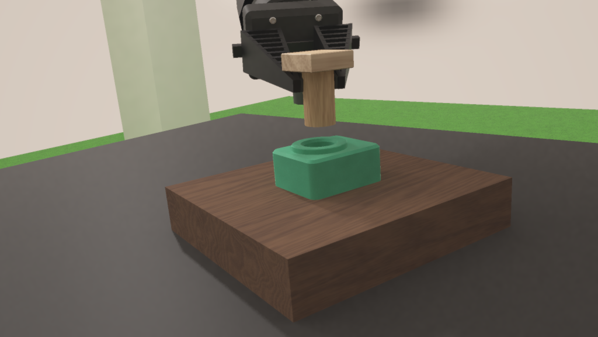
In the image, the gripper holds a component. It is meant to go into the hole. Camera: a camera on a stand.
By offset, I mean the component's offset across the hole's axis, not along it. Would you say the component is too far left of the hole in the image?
No
